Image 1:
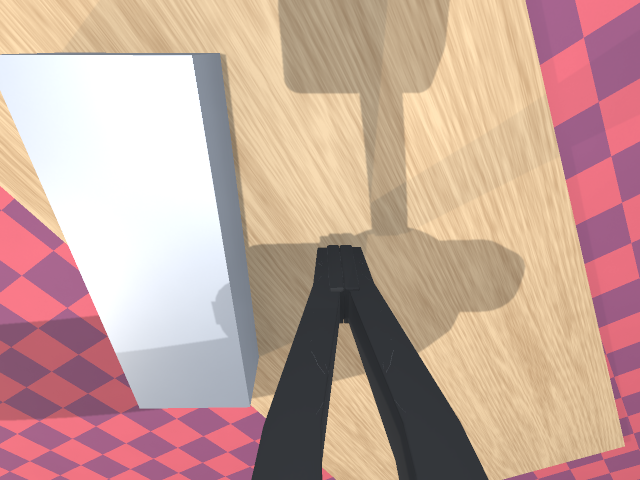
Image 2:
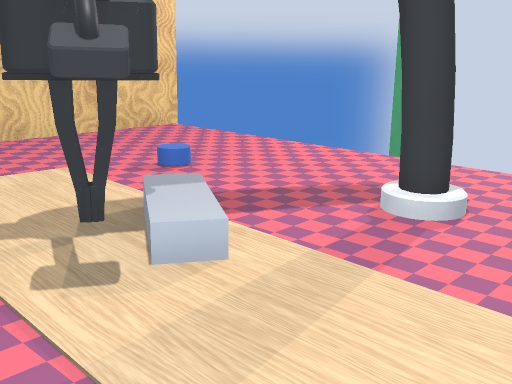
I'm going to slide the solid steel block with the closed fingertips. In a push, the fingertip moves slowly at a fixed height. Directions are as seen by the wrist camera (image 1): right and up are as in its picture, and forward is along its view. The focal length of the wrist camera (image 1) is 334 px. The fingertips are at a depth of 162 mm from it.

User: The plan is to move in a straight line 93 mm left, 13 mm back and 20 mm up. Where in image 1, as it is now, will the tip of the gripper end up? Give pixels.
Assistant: (132, 218)

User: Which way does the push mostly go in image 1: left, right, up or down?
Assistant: left

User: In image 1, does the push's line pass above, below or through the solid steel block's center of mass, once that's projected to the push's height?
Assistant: Above it

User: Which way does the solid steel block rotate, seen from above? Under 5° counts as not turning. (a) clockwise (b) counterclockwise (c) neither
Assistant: b
